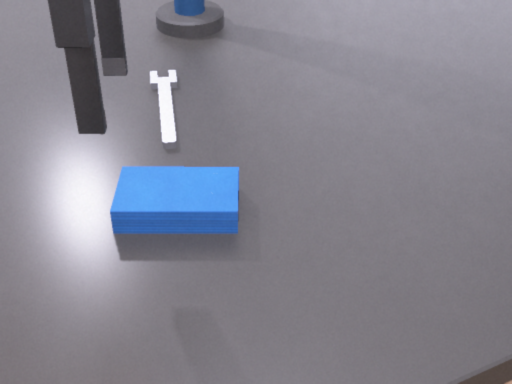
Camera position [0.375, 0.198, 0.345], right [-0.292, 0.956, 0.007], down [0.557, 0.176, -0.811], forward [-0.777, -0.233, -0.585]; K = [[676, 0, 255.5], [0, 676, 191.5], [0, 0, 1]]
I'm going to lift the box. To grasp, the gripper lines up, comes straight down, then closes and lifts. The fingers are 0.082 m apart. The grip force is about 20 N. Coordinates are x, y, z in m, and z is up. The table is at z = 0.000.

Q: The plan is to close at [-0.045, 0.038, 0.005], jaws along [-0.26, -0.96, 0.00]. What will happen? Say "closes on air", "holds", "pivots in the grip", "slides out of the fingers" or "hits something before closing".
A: hits something before closing
